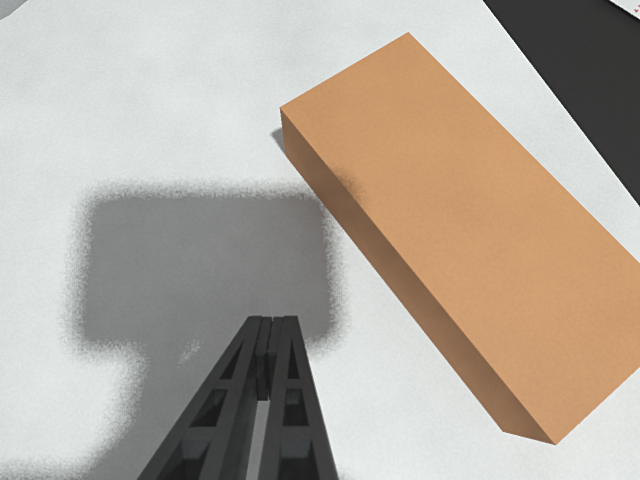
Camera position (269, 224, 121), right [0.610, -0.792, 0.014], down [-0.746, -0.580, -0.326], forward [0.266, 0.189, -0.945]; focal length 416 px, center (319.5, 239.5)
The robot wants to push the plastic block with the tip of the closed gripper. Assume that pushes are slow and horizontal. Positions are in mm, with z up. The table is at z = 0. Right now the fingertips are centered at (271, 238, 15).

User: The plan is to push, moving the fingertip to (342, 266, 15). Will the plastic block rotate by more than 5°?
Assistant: Yes.

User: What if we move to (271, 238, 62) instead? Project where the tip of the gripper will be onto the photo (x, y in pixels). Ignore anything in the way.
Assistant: (243, 303)

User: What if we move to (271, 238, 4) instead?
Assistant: (277, 342)
